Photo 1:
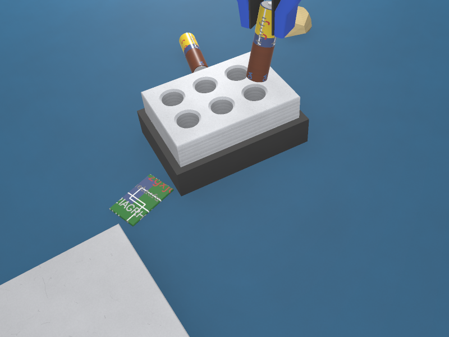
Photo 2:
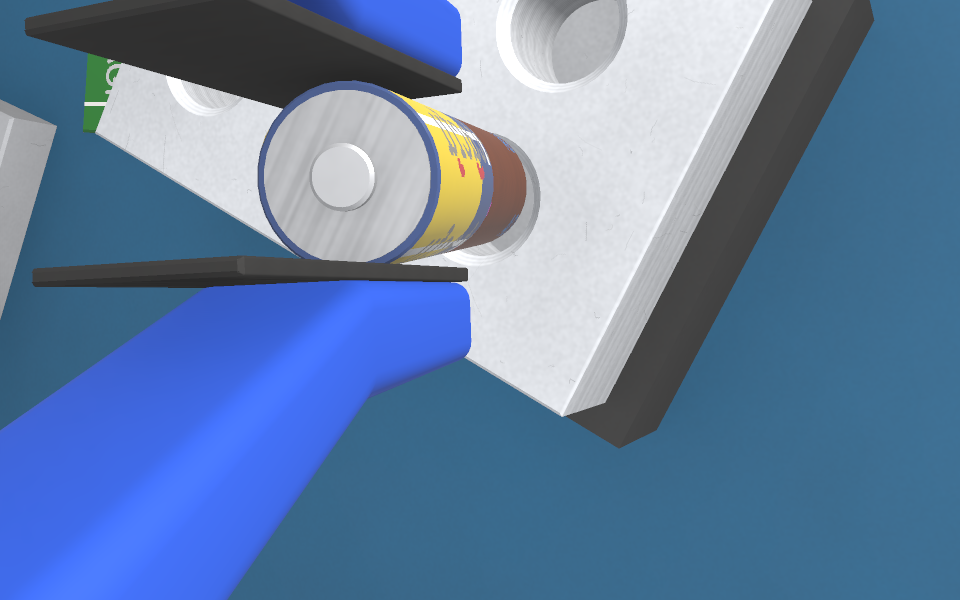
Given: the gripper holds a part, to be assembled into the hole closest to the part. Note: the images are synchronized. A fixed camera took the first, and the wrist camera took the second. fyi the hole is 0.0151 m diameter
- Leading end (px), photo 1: (256, 77)
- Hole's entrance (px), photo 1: (254, 92)
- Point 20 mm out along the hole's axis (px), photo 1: (253, 68)
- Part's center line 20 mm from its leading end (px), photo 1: (262, 50)
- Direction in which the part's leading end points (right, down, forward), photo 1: [-0.15, 0.77, 0.62]
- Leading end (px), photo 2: (469, 187)
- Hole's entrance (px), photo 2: (477, 199)
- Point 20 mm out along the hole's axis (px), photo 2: (405, 184)
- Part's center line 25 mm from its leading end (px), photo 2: (423, 183)
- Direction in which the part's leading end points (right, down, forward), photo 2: [0.17, -0.09, 0.98]
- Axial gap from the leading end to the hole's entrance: 10.2 mm
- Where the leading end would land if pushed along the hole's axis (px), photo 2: (502, 194)
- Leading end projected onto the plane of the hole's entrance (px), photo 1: (256, 89)

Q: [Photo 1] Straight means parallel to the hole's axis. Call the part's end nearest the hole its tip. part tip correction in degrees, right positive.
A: 12

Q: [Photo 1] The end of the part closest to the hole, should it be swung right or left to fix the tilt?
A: It should be swung right.

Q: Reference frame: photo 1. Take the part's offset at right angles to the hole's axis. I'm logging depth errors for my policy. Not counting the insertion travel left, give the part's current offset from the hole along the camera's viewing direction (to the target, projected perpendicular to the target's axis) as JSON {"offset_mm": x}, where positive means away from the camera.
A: {"offset_mm": 3.2}

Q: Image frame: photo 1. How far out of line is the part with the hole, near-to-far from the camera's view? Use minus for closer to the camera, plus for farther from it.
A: +3.2 mm

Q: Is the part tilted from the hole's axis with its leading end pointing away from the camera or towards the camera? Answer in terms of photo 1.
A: Towards

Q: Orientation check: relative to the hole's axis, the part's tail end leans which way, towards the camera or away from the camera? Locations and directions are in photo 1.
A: Away
